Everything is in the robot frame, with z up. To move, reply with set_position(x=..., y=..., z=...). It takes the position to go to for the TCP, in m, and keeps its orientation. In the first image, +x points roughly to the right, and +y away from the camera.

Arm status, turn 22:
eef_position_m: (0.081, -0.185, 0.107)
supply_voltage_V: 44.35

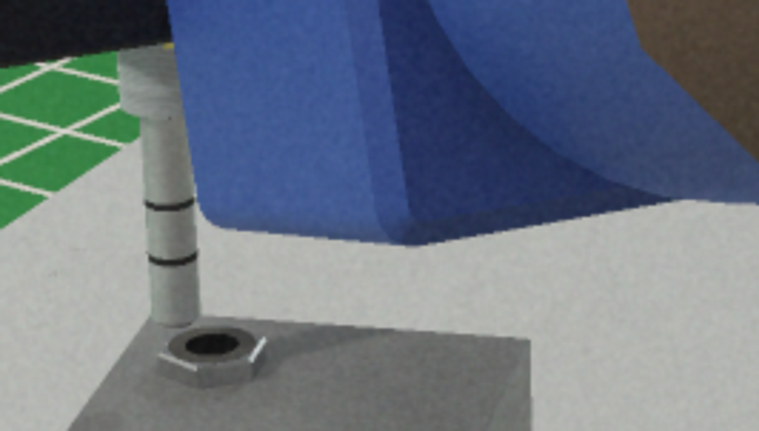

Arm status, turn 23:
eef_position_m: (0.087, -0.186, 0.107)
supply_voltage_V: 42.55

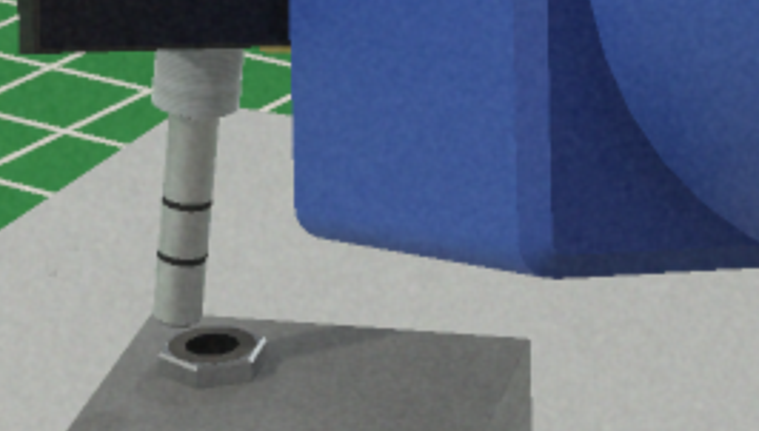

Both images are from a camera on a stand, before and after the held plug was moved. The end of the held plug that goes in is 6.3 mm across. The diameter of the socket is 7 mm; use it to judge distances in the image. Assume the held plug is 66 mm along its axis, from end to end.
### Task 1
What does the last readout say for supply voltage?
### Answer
42.55 V
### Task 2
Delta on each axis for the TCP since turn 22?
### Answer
(0.006, -0.001, 0.000)
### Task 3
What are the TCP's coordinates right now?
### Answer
(0.087, -0.186, 0.107)
